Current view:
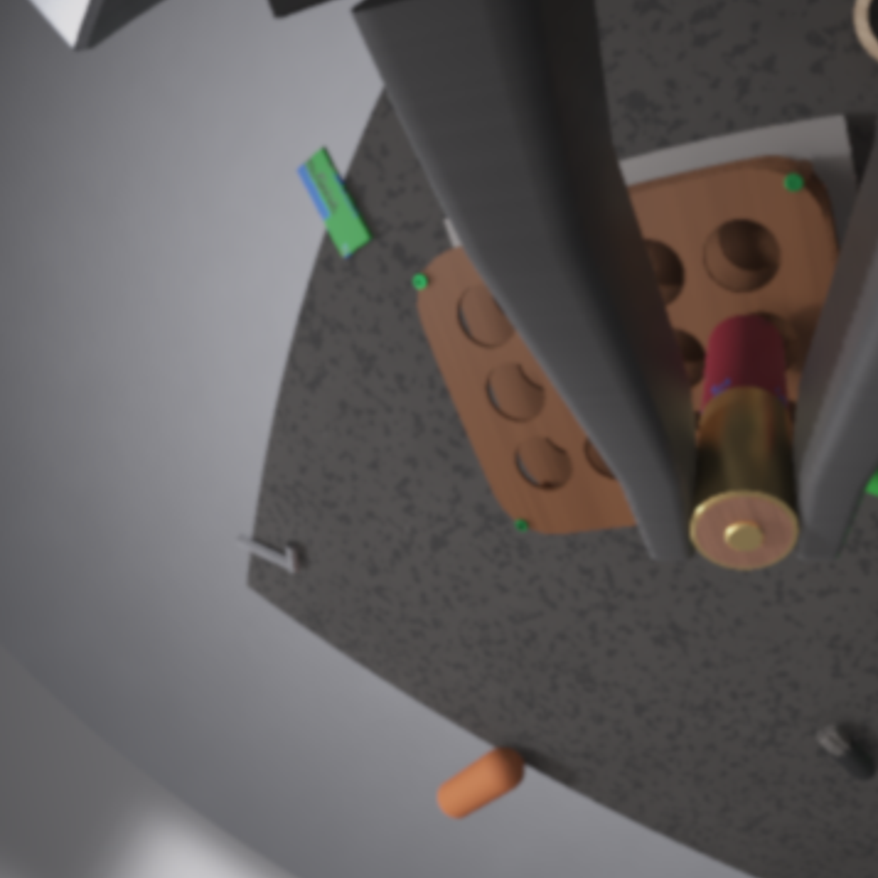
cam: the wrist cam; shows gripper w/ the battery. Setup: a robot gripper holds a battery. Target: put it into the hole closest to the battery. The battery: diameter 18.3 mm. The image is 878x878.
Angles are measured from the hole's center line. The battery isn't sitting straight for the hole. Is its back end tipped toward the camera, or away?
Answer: Away
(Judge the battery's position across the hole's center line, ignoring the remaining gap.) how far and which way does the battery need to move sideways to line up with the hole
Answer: 3.8 mm right
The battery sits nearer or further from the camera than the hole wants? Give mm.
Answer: Nearer, 1.0 mm.
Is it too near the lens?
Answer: Yes
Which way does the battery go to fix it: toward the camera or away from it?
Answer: Away from the camera, 1.0 mm.
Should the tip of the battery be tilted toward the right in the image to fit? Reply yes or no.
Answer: yes
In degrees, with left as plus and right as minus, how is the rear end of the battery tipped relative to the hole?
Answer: -10°
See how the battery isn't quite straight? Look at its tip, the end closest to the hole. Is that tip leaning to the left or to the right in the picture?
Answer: Left
